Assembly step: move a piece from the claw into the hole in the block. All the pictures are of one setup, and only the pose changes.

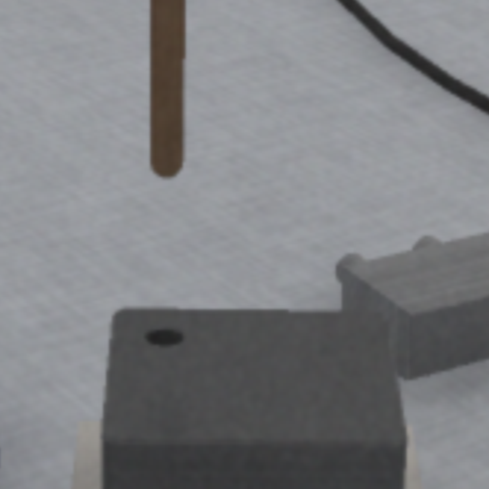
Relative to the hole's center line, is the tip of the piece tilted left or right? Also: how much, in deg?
0.0 deg
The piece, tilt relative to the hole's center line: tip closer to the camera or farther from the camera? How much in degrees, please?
0.0 deg
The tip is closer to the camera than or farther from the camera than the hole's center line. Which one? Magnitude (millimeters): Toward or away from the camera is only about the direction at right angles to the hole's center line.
0.0 mm
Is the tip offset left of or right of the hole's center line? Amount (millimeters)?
0.0 mm
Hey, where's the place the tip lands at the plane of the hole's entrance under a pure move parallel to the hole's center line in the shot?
[165, 336]
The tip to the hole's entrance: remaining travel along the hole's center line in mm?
29.9 mm

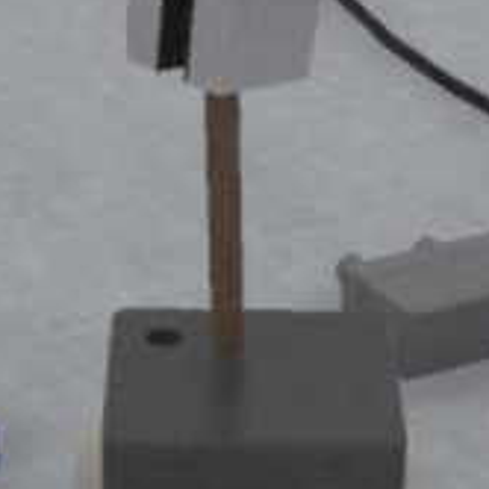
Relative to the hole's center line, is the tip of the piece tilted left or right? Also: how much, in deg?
2.5 deg right
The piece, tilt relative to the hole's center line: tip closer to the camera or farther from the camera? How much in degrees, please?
0.6 deg farther
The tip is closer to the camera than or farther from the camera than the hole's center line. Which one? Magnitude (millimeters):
6.3 mm closer
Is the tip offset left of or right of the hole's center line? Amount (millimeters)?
10.8 mm right
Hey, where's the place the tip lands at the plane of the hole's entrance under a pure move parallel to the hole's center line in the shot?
[228, 353]
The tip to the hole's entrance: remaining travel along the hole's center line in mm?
0.2 mm

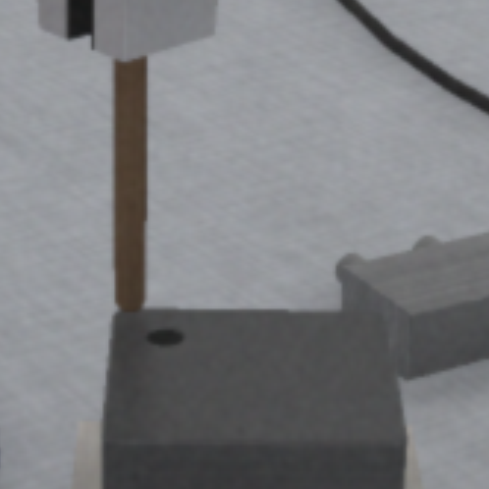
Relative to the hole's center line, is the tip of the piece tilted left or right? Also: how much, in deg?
0.0 deg
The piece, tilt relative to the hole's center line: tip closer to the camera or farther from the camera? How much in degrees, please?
0.0 deg
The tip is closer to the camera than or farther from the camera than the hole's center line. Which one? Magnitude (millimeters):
7.4 mm farther
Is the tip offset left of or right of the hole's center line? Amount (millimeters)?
6.1 mm left
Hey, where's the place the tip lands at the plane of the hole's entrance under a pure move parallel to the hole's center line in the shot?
[130, 316]
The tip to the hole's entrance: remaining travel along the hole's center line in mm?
1.1 mm

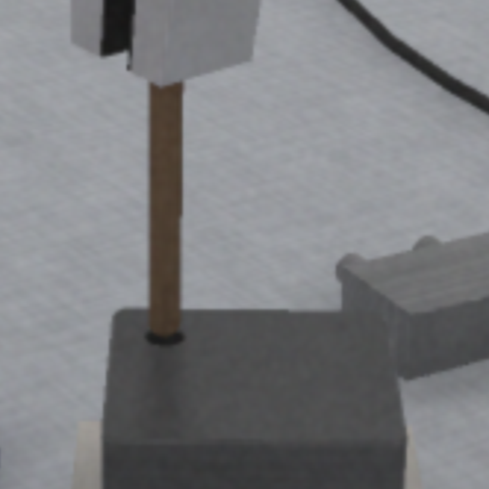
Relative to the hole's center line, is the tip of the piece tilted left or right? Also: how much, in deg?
0.0 deg
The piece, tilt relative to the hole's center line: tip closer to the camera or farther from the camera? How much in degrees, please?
0.0 deg
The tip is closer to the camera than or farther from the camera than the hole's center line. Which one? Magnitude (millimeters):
0.2 mm farther
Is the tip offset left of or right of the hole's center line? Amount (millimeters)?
0.1 mm left
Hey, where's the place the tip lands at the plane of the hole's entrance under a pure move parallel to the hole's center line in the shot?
[164, 335]
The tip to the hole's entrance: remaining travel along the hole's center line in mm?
0.2 mm
